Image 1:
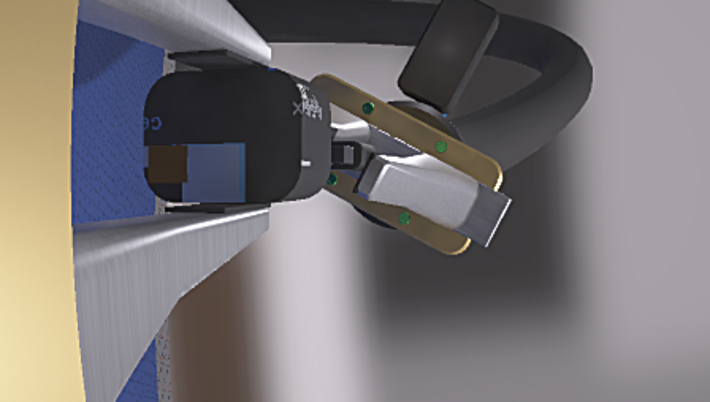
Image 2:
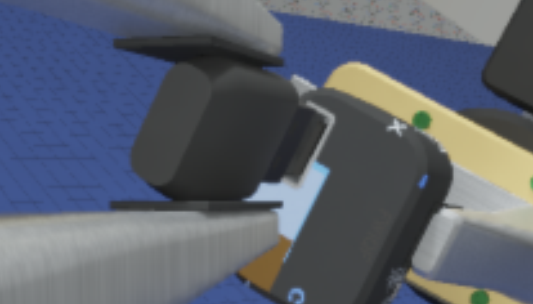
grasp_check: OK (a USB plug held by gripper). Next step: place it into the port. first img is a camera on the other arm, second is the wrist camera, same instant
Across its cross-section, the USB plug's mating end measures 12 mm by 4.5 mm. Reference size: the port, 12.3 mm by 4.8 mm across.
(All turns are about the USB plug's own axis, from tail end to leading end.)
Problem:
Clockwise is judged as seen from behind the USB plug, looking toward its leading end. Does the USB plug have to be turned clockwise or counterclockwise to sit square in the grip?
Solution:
Counterclockwise
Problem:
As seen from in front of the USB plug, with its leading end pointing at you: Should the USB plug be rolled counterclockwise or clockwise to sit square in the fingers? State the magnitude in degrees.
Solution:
Clockwise, 28°
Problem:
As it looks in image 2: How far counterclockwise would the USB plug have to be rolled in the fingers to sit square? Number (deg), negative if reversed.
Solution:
28
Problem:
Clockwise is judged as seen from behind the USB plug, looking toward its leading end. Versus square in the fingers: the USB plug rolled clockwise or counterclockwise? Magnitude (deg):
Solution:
Clockwise, 28°
